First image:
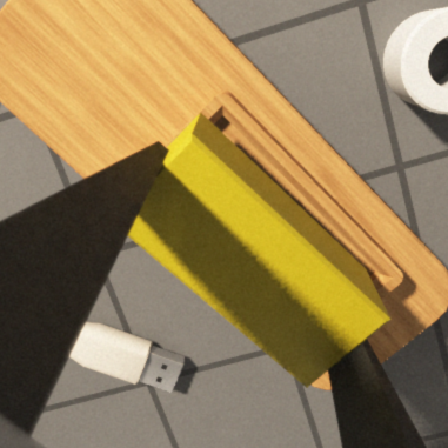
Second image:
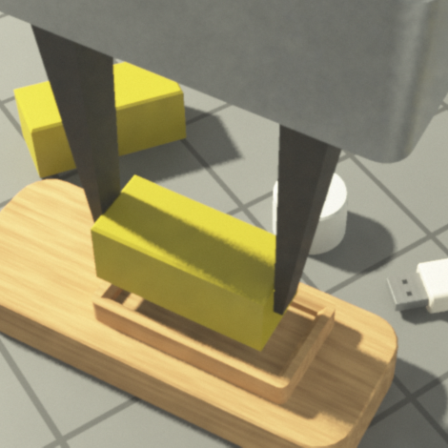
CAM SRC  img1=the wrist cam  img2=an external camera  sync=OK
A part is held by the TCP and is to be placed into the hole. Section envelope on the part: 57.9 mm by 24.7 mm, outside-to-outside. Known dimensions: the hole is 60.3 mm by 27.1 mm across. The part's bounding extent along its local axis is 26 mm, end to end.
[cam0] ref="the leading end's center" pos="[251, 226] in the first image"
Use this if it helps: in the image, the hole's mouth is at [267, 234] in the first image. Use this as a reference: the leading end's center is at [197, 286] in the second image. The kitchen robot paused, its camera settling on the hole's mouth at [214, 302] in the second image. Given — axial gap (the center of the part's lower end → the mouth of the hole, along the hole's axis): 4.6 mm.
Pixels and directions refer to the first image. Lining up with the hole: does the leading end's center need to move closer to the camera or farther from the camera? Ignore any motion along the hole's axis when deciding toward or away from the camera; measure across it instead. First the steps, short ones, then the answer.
The first image: leading end at [251, 226], hole at [267, 234]
The second image: leading end at [197, 286], hole at [214, 302]
Let g be the gap along the axis, d the offset away from the first image's camera, and s the offset to the right in the first image
s ≈ -4.0 mm
In the first image it looks -2.4 mm out along the axis: 0.36 g + 0.93 d + 0.04 s = -2.4
In the second image it looks 5.0 mm out along the axis: 0.6 g - 0.77 d + 0.23 s = 5.0
Solving: g = 4.5 mm, d = -4.2 mm
=> farther
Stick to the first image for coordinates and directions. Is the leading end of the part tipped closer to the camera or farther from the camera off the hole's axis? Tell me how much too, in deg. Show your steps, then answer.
Leading end at [251, 226]
20 mm back along its center line: [253, 261]
If it were straight, that would be at [252, 258]
The difference has a component of 3.1 px farther from the camera
At about 4.29 px/mm, that's 3.1 / 4.29 = 0.7 mm
Its back end leans asin(0.7 / 20) = 2° that way, so its leading end points closer to the camera
=> closer, 2°
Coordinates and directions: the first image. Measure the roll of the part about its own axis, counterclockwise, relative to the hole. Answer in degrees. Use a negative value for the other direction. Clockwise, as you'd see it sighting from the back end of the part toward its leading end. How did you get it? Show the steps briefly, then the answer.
Across its leading end, its midline runs from [220, 256] to [284, 195]
Matched to the hole, that would run from [219, 255] to [284, 196]
So it's rolled about 1° counterclockwise
=> 1
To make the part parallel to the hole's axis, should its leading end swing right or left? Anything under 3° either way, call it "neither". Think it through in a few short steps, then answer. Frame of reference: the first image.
Leading end at [251, 226]
20 mm back along its center line: [253, 261]
If it were straight, that would be at [252, 258]
The difference has a component of 1.3 px right
At about 4.63 px/mm, that's 1.3 / 4.63 = 0.3 mm
Its back end leans asin(0.3 / 20) = 1° that way, so its leading end points left
=> neither
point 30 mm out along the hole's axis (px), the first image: [272, 286]
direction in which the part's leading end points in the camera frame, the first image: [0.01, -0.31, 0.95]
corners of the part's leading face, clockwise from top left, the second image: [139, 228], [293, 295], [259, 349], [100, 277]
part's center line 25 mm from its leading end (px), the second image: [196, 237]
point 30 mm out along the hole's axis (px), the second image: [211, 240]
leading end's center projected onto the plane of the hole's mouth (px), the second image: [198, 295]
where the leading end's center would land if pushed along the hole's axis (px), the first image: [251, 220]
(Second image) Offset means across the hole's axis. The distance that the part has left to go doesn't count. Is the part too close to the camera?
No.
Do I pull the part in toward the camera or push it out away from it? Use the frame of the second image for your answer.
Pull it in toward the camera, 2.9 mm.
